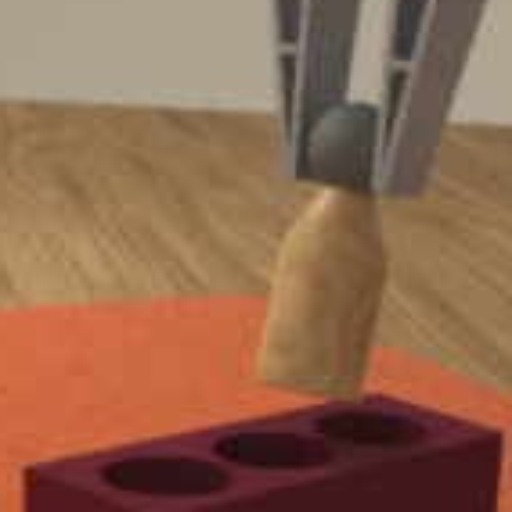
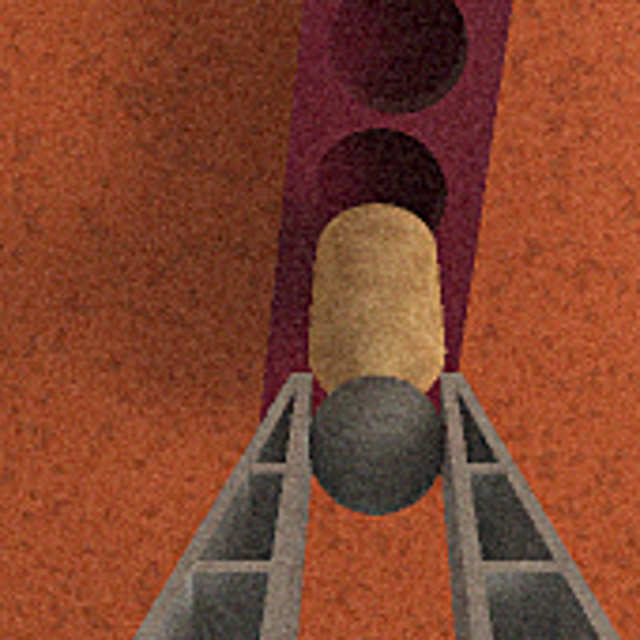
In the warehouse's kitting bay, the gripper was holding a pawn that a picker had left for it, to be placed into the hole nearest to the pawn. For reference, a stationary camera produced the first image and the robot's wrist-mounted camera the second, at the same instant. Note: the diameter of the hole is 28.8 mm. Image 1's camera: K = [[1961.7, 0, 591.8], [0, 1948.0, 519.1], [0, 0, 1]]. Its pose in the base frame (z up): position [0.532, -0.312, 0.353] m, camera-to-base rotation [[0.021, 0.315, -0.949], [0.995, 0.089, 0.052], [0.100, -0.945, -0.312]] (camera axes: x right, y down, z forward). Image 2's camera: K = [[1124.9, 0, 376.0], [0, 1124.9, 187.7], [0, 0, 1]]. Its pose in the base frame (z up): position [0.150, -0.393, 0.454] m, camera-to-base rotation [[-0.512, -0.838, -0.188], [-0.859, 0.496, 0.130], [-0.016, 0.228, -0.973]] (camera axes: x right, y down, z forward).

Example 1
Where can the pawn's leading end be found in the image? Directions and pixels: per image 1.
[306, 392]

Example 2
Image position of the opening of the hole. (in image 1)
[275, 450]

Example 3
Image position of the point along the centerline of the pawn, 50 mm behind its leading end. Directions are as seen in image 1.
[352, 178]

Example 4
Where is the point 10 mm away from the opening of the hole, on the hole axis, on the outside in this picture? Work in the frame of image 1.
[277, 408]

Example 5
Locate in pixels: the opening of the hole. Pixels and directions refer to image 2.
[379, 194]

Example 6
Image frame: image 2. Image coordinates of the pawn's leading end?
[376, 254]

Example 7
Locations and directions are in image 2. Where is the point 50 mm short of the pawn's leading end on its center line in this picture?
[376, 417]

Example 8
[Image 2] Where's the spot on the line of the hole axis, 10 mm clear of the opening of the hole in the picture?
[378, 206]

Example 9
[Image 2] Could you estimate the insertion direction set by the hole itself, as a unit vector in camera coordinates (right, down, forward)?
[0.02, -0.23, 0.97]

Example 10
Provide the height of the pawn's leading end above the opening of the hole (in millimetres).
12 mm

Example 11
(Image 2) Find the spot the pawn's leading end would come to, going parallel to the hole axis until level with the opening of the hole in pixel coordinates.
[377, 238]

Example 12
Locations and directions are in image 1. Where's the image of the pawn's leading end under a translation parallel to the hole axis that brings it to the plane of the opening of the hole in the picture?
[303, 442]

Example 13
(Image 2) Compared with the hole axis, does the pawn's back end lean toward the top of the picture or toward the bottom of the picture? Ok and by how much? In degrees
down, 16°

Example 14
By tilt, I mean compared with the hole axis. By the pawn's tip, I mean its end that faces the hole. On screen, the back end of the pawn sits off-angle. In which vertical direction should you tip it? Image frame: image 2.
Up

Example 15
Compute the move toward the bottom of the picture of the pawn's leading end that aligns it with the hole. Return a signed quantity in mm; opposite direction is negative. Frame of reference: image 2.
-10

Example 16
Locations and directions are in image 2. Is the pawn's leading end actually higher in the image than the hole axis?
no

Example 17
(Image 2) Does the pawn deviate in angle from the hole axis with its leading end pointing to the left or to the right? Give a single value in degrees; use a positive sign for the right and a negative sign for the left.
-1
